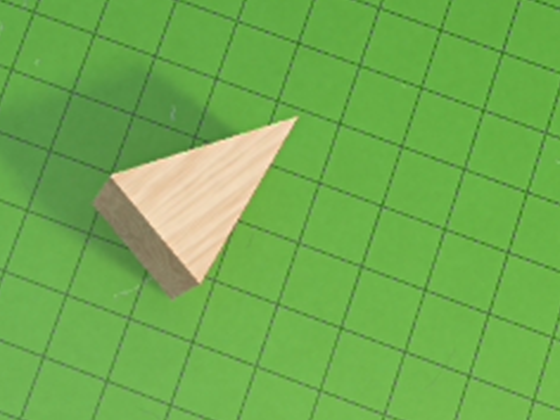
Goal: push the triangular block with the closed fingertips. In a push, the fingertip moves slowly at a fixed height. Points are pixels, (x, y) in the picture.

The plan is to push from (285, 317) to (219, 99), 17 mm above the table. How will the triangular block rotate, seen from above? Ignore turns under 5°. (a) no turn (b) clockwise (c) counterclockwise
c
